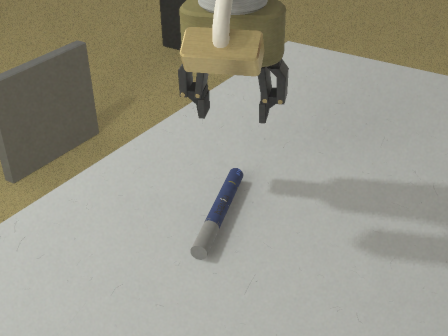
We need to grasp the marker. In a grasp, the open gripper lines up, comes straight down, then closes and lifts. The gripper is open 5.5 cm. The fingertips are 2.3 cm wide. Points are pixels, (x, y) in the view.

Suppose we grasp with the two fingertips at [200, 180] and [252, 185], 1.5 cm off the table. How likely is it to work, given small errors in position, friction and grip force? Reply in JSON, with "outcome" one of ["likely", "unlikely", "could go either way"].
{"outcome": "unlikely"}
